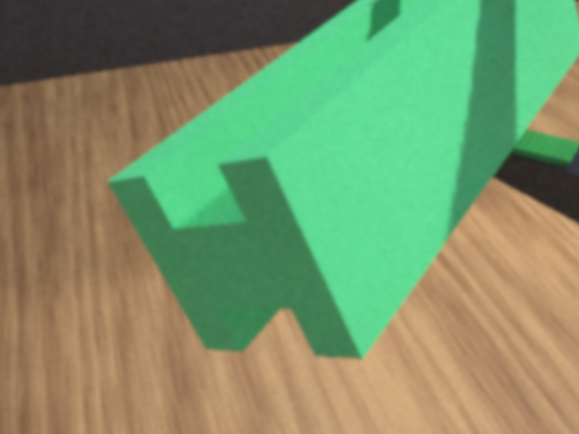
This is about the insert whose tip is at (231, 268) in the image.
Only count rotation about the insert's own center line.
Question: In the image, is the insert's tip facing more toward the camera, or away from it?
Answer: Toward
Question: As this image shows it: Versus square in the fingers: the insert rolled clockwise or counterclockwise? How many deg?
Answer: 23° counterclockwise
